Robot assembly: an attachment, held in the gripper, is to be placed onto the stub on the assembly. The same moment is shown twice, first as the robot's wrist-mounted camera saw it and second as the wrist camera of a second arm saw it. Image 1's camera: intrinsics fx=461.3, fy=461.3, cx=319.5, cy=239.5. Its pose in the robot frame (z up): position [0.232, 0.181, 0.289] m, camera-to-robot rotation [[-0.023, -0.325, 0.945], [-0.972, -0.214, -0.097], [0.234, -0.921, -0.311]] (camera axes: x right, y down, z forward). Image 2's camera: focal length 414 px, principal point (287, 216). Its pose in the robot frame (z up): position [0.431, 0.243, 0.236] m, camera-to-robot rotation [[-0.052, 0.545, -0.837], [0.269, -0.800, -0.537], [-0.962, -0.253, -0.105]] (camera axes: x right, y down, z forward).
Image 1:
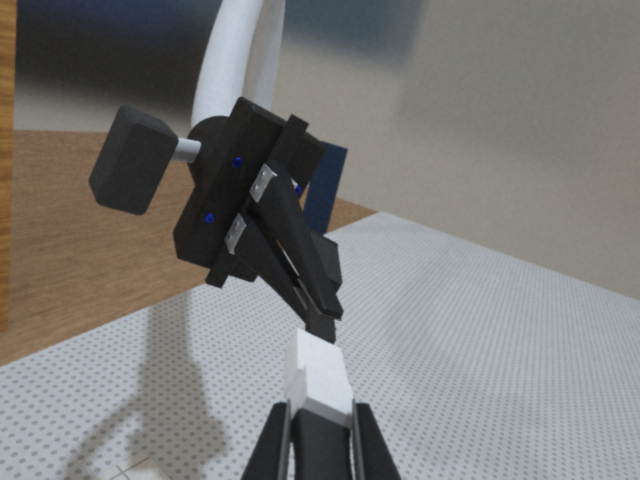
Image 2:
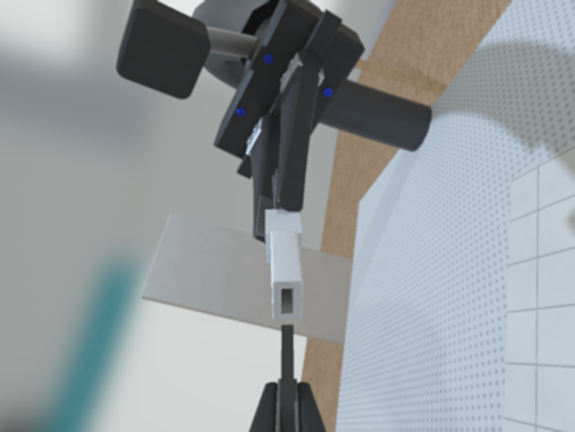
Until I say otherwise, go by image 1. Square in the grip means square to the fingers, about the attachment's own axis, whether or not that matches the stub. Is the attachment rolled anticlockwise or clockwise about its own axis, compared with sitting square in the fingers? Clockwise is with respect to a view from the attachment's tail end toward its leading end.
clockwise

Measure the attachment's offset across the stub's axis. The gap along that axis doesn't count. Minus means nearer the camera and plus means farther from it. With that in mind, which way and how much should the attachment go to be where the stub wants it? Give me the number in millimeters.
+1.2 mm

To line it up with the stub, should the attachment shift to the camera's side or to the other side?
the other side

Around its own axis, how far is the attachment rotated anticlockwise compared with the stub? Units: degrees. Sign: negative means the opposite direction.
0

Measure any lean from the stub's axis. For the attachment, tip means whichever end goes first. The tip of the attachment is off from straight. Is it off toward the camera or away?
away

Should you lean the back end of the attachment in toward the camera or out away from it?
away

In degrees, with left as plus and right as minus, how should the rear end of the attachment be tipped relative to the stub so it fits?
+3°

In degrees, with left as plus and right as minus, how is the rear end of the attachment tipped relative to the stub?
-3°
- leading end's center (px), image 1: (313, 349)
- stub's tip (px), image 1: (320, 338)
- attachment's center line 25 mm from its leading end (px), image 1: (317, 398)
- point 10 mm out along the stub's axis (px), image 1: (320, 354)
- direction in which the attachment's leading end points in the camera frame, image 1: [-0.05, -0.23, 0.97]
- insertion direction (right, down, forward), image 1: [0.00, -0.26, 0.97]
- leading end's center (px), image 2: (287, 301)
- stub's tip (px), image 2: (287, 334)
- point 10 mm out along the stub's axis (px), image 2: (287, 305)
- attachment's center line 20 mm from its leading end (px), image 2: (284, 254)
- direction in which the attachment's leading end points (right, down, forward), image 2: [0.05, 0.56, -0.83]
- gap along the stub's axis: 9.2 mm
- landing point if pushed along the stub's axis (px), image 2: (287, 328)
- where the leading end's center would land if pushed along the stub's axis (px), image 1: (313, 335)
